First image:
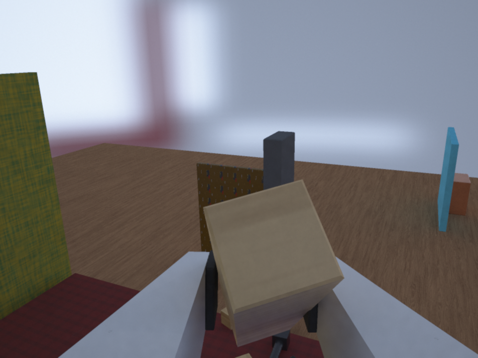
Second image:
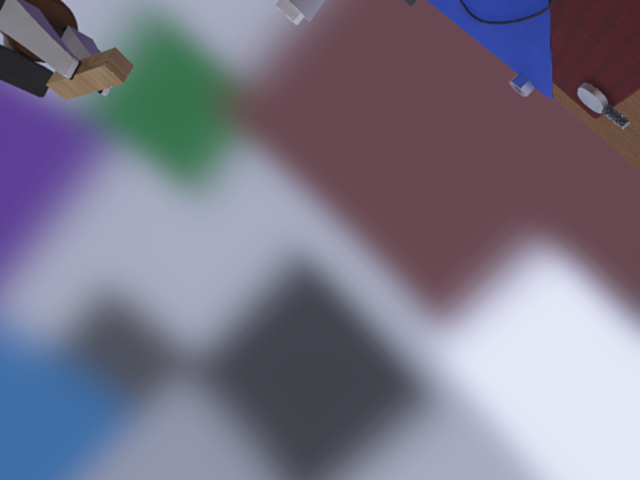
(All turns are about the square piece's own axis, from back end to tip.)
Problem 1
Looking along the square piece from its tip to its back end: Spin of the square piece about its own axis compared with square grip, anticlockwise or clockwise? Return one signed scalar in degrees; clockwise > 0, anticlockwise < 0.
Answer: 18
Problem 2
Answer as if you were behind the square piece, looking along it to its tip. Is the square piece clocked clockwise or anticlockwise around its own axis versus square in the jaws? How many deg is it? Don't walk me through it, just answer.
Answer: 18° anticlockwise
